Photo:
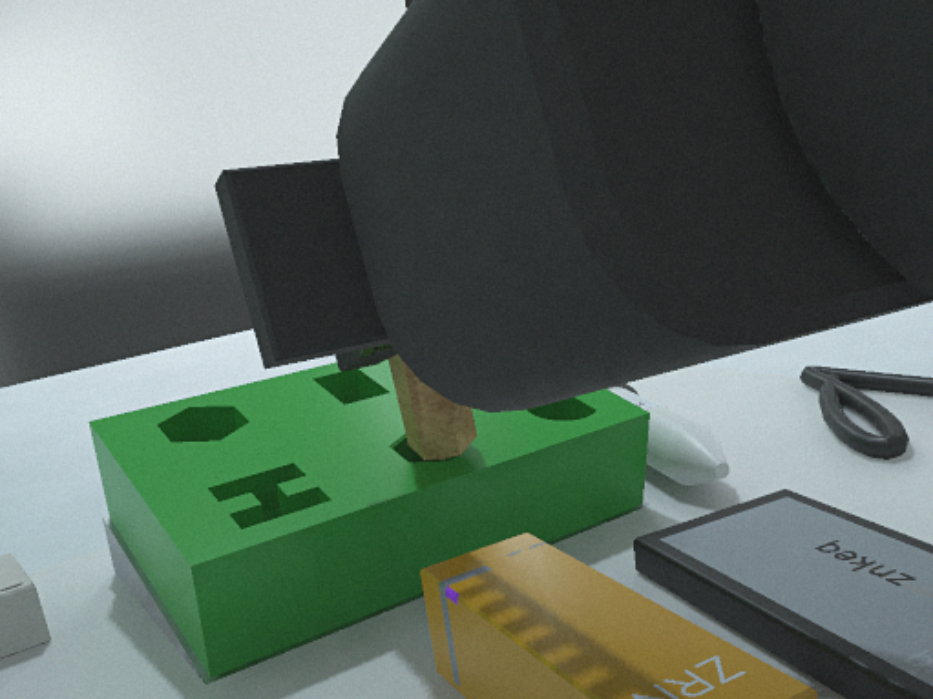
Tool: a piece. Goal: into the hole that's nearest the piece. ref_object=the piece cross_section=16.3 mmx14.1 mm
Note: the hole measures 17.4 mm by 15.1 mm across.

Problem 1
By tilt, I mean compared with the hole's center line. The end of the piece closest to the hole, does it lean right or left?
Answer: It leans right.

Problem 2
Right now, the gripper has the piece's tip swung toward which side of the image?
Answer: Right

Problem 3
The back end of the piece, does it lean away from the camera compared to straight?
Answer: No

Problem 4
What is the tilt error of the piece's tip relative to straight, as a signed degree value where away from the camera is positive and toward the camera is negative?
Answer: +6°

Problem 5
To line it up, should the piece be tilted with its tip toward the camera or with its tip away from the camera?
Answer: Tilt it 6° with its tip toward the camera.

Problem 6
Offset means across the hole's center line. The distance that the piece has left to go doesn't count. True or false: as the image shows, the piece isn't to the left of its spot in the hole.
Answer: True

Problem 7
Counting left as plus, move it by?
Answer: 3 mm

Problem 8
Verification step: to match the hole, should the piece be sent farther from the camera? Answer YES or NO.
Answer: YES

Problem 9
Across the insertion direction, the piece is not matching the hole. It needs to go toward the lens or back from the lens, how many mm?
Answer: Back from the lens, 2 mm.
